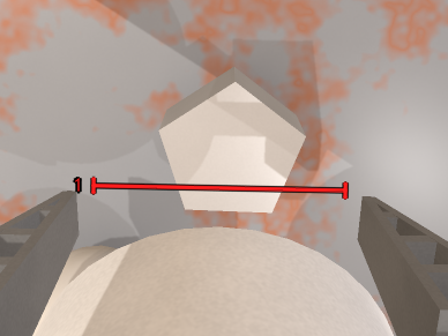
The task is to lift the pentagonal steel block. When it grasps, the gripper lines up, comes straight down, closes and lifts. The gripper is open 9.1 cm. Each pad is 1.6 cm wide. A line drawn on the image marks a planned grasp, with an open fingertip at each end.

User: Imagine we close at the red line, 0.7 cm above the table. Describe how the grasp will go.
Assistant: It's held firmly, and lifts cleanly.
